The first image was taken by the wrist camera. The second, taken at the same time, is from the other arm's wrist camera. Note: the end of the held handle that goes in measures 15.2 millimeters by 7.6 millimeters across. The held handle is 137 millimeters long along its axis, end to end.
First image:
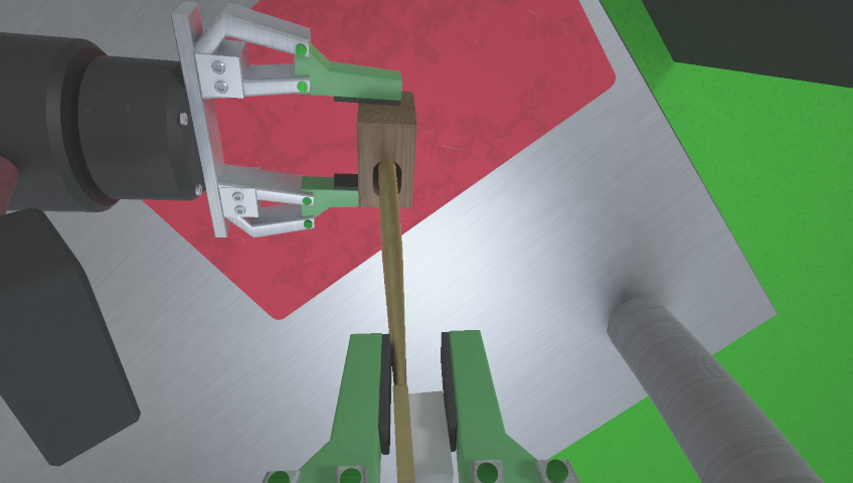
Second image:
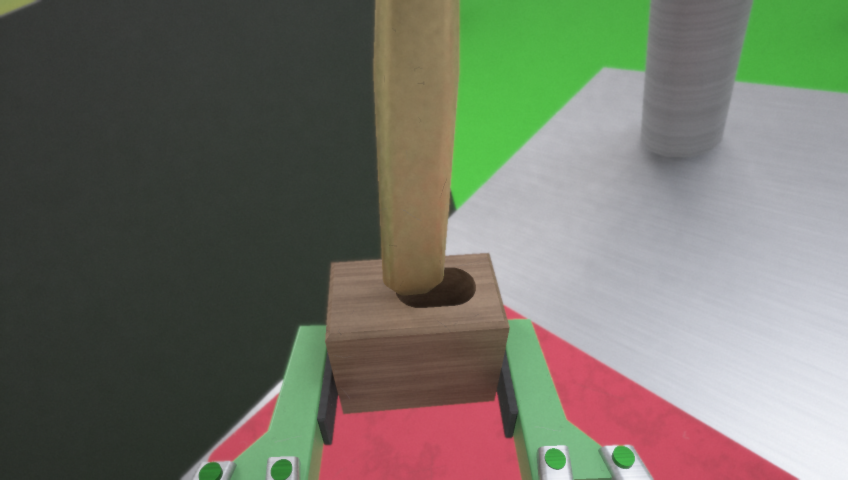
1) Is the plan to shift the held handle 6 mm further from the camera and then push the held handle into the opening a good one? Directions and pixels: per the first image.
Not yet. Roll the held handle 4° clockwise, as seen from its rear end. Then make that move, and slide it straight in.
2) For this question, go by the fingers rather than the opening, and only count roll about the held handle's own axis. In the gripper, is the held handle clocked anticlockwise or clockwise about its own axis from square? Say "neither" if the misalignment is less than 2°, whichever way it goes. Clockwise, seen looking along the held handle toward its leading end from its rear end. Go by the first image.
neither
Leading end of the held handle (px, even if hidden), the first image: (387,169)
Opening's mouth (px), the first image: (387,180)
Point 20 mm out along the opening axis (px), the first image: (387,205)
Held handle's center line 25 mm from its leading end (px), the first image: (389,203)
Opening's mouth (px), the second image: (435,286)
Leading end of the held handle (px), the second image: (413,287)
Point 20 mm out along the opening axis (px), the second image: (437,228)
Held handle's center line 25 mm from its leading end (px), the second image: (414,209)
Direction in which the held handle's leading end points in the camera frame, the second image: [-0.03, 0.75, 0.66]
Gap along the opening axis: 0 mm
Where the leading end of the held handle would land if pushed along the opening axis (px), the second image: (413,288)
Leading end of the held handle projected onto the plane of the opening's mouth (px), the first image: (387,169)
